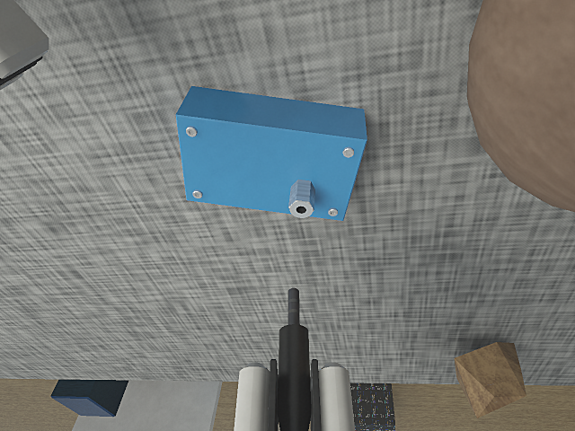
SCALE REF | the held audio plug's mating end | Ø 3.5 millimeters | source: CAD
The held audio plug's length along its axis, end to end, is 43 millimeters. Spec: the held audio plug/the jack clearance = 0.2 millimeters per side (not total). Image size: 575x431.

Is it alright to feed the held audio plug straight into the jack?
Not yet. Tilt the held audio plug's back end 5 deg left, pivoting on its tip. Then guide it straight in.
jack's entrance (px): (301, 209)
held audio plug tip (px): (293, 290)
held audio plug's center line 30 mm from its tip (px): (294, 389)
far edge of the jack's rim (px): (300, 213)
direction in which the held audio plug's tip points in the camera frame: [0.01, -0.71, 0.70]
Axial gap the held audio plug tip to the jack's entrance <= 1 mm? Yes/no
no
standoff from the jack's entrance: 36 mm
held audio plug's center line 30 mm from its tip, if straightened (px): (284, 389)
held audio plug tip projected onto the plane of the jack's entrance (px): (300, 209)
